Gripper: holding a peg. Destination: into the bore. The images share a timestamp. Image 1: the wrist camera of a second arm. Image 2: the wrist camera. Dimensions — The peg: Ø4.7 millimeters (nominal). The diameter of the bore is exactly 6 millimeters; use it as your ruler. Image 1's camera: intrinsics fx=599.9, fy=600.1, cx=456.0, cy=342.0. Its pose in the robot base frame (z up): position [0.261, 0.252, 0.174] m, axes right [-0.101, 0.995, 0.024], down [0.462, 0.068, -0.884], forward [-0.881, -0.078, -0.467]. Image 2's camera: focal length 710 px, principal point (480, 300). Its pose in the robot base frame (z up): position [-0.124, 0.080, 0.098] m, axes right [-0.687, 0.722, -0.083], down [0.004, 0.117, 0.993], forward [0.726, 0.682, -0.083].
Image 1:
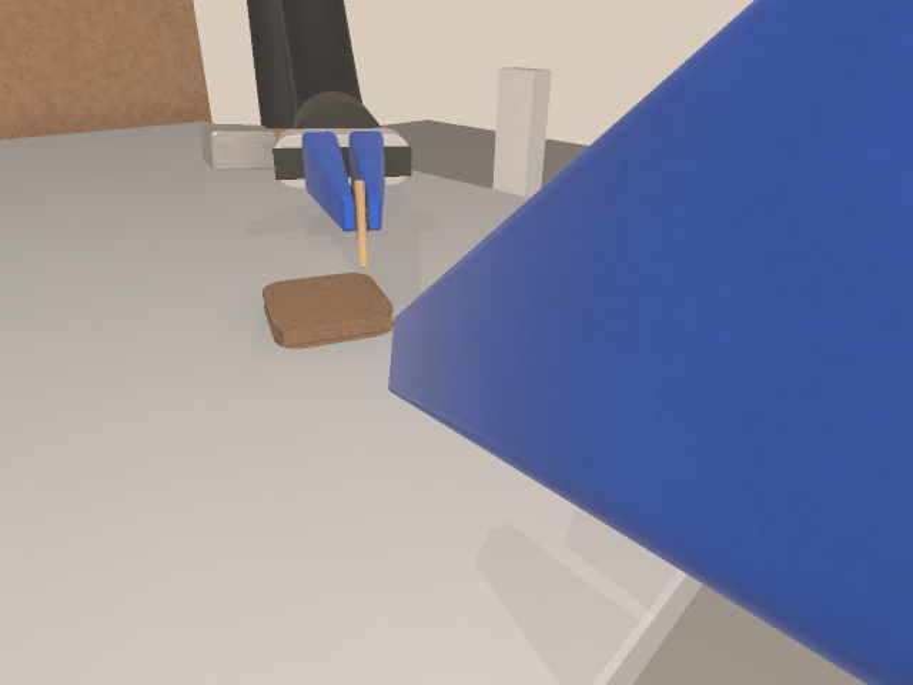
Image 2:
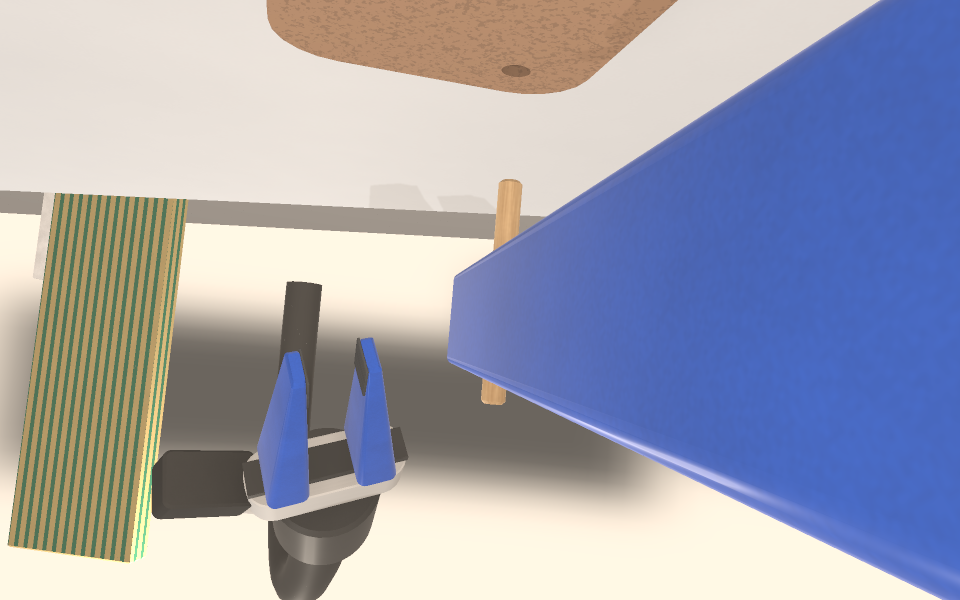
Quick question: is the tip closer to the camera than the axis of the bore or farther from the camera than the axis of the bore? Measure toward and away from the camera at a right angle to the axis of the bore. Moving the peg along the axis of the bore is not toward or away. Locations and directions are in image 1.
Farther

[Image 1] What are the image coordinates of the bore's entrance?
(366, 308)

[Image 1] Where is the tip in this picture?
(363, 266)

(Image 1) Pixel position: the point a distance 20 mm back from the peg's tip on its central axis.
(361, 228)

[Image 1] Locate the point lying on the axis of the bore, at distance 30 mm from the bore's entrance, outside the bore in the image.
(363, 255)

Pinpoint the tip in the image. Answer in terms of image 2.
(510, 181)

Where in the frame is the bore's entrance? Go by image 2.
(516, 71)

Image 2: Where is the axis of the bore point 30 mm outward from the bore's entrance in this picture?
(504, 215)

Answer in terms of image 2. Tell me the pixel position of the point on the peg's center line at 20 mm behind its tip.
(502, 281)

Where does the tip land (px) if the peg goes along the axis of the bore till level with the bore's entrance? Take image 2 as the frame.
(519, 68)

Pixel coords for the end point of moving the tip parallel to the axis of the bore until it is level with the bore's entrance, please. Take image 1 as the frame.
(365, 307)

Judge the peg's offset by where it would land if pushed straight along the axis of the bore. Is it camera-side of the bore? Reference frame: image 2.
Yes.

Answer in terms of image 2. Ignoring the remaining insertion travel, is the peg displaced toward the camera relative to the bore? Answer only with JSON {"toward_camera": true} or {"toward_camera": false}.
{"toward_camera": true}
